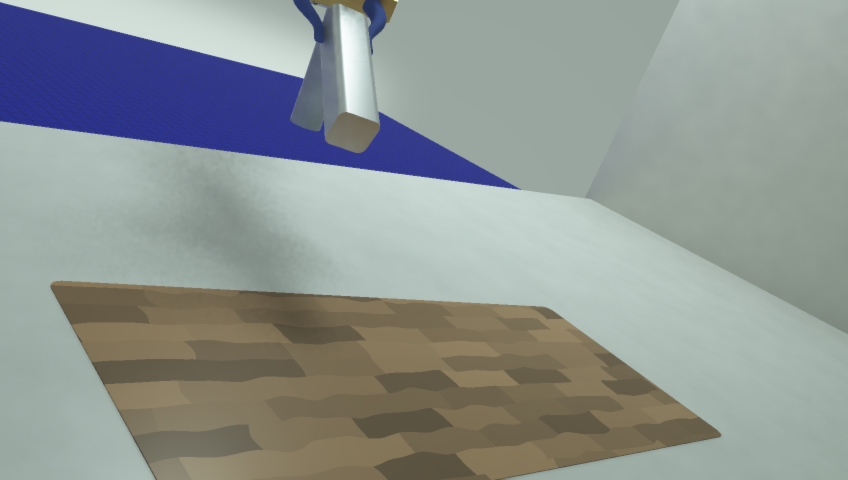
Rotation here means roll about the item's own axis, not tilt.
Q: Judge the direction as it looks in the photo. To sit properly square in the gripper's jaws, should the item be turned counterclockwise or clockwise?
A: counterclockwise
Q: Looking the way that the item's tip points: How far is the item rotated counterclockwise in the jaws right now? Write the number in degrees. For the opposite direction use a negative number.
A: 8
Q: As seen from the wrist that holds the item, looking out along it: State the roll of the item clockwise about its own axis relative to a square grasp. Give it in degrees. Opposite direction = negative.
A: -8
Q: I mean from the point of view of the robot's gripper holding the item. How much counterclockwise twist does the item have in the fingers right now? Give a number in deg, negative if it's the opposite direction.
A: 8
